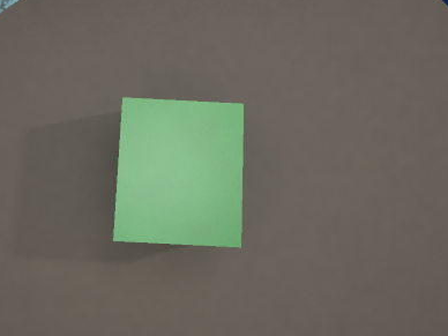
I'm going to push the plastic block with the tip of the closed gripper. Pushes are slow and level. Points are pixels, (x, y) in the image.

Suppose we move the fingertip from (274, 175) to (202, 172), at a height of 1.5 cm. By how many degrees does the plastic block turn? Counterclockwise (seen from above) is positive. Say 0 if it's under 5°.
0
